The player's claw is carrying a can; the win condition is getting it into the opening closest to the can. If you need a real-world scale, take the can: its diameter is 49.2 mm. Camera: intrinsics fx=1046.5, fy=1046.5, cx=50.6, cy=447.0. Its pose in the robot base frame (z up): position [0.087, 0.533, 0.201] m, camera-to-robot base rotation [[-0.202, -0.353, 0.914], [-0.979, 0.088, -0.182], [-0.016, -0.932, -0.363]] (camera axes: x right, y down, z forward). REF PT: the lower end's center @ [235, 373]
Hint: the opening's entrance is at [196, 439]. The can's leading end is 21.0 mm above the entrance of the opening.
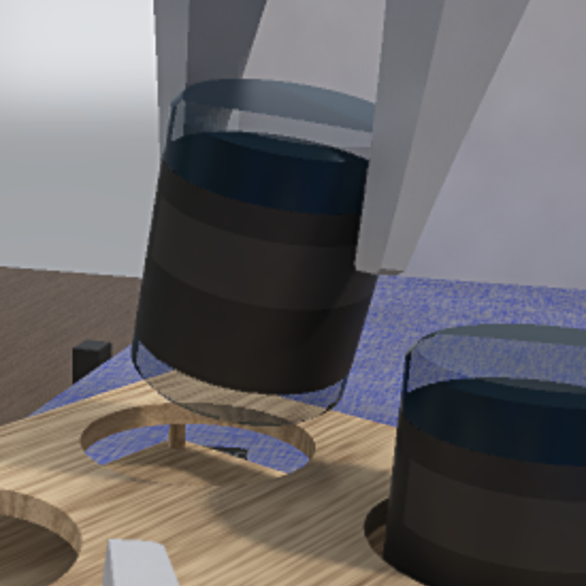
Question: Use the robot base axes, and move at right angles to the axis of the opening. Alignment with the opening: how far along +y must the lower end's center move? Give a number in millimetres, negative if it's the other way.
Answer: 4.1
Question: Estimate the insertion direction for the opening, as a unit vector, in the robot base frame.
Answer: [0.00, 0.00, -1.00]
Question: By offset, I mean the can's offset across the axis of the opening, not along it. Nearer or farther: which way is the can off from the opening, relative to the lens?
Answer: Nearer
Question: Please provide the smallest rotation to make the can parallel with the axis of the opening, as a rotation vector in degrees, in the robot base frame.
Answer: [-4, 13, 0]
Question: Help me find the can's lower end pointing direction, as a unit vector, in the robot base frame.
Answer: [0.23, 0.07, -0.97]
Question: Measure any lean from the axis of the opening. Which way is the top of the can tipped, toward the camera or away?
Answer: toward
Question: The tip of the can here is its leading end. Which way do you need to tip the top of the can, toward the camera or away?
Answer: away
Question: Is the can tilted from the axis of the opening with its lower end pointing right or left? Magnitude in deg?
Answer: Left, 8 deg
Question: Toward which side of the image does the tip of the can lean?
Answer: Left
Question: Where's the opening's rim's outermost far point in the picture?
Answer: [199, 402]
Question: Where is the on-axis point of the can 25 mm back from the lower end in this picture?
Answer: [257, 273]
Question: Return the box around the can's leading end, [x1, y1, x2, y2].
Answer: [138, 328, 333, 426]
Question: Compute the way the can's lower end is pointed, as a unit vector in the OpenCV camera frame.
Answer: [-0.10, 0.83, 0.55]
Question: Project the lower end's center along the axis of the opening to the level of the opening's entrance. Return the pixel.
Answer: [231, 457]
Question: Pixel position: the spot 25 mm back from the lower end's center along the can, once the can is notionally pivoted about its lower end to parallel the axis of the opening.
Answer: [240, 265]
